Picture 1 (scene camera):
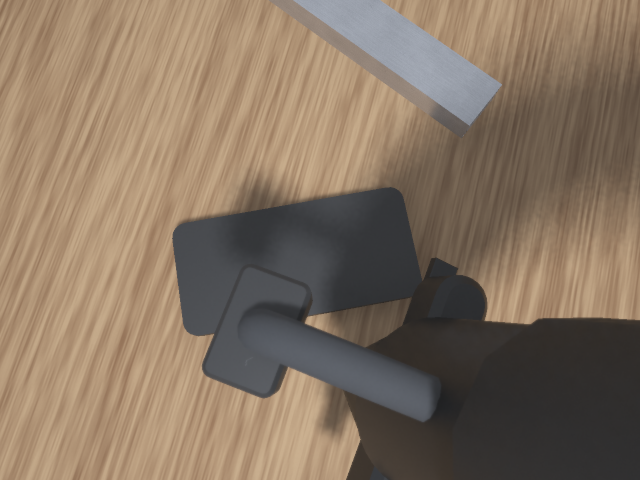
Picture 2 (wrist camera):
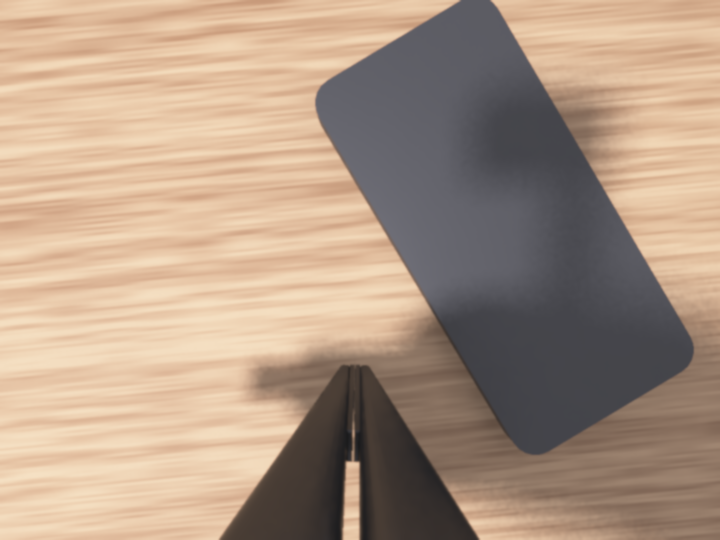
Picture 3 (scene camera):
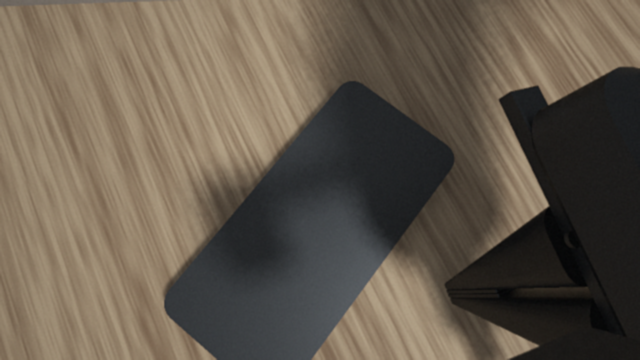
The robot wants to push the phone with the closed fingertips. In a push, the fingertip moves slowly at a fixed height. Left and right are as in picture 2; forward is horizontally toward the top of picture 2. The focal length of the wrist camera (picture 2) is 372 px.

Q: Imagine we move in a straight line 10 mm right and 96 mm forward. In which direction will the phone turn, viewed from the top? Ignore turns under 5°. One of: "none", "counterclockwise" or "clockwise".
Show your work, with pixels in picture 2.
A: The push goes from [354, 377] to [383, 96].
In picture 2, it goes mostly up.
The center of mass is at [500, 228].
The push's line passes left of the center of mass.
Pushing up, left of the center of mass, turns it clockwise.
Answer: clockwise

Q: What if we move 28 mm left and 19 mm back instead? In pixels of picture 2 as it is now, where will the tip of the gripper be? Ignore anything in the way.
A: [273, 433]

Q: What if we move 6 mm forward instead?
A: [354, 359]

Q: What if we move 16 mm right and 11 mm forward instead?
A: [401, 346]

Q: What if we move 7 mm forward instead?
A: [354, 357]
